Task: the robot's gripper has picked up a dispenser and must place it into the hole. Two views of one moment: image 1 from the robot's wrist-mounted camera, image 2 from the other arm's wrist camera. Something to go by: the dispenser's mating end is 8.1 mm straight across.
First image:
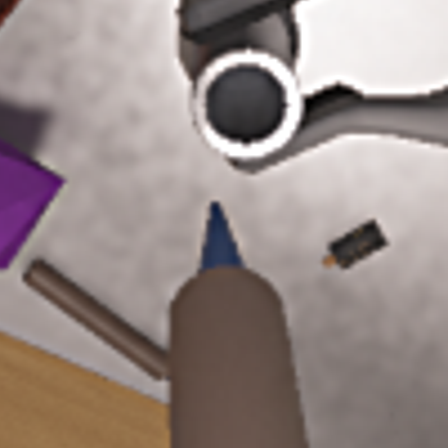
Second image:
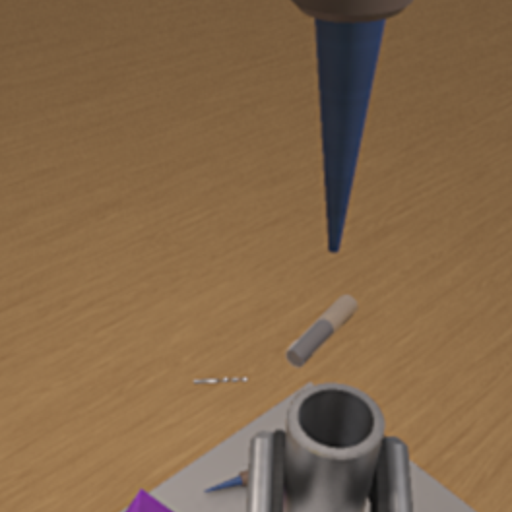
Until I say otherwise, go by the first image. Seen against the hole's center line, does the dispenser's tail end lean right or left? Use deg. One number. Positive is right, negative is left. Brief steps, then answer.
Tip at (215, 206)
50 mm back along its center line: (233, 394)
If it were straight, that would be at (222, 379)
The difference has a component of 9.4 px right
At about 9.82 px/mm, that's 9.4 / 9.82 = 1.0 mm
Its tail end leans asin(1.0 / 50) = 1° that way, so its tip points left
So: 1
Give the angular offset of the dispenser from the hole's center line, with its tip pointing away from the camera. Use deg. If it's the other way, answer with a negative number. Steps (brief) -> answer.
If it were straight, the dispenser would be seen about 21° from end-on
It's seen about 23° from end-on
Its tail end leans 23 - 21 = 2° away from the camera, so its tip points towards the camera
So: -2
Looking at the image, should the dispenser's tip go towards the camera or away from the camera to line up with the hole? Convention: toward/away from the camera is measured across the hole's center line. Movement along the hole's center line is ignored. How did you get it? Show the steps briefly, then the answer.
The first image: tip at (215, 206), hole at (246, 105)
The second image: tip at (333, 249), hole at (335, 417)
Let g be the gap along the axis, d the offset away from the first image's camera, and s the offset to the right in the first image
s ≈ -5.4 mm
In the first image it looks 12.6 mm out along the axis: 0.29 g + 0.96 d + 0.04 s = 12.6
In the second image it looks 23.8 mm out along the axis: 0.65 g + 0.06 d - 0.76 s = 23.8
Solving: g = 29.9 mm, d = 4.3 mm
So: towards
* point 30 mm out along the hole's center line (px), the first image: (254, 171)
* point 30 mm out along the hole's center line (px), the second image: (357, 277)
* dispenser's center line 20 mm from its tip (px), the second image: (343, 115)
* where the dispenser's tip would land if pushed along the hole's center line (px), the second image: (317, 389)
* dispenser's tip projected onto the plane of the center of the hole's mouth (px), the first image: (212, 136)
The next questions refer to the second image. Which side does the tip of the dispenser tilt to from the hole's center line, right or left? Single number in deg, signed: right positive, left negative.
2
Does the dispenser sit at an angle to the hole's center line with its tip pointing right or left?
right
